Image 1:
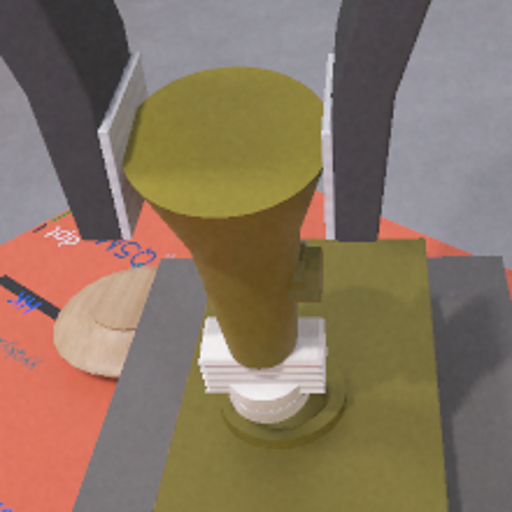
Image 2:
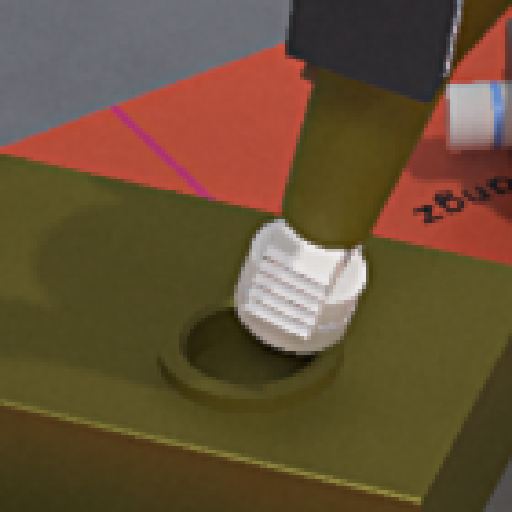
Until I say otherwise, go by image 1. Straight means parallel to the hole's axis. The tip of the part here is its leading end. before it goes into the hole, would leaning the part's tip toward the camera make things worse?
no
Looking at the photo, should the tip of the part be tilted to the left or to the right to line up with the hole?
To the left.
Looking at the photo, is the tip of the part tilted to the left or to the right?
To the right.
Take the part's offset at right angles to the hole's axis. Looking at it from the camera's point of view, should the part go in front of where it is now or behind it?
behind
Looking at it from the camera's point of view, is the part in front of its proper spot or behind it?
front
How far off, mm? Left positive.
2.5 mm
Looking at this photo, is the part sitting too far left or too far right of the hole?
It's sitting too far left.
